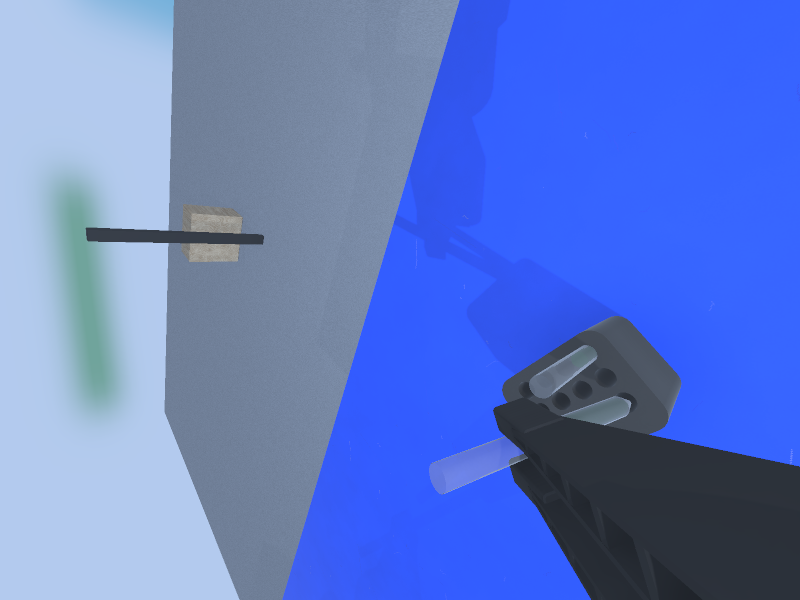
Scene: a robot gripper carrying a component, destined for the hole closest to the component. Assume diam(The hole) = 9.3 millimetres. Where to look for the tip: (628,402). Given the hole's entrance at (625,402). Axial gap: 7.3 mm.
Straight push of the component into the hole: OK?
Not yet. Tilt the component's rear end 17° right, pivoting on its tip. Move the component 2.4 mm left and 3.1 mm down in the image. Then guide it straight in.
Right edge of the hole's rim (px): (637,405)
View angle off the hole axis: 22°
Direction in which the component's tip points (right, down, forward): [0.87, -0.07, 0.48]
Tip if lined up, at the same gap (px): (621,407)
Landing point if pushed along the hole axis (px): (632,397)
